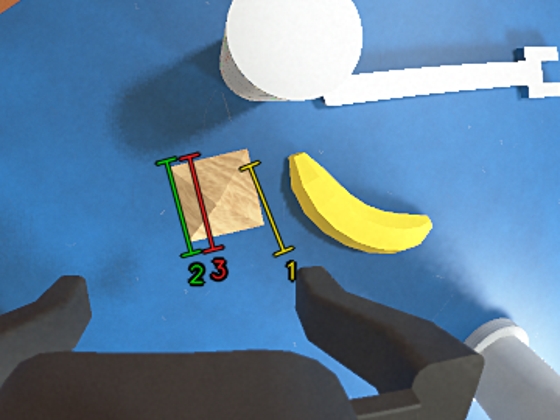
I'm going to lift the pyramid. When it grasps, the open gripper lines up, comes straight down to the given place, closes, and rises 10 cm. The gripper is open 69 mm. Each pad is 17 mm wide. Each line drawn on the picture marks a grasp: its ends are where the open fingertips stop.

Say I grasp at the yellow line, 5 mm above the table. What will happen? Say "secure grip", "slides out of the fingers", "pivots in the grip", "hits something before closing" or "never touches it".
hits something before closing
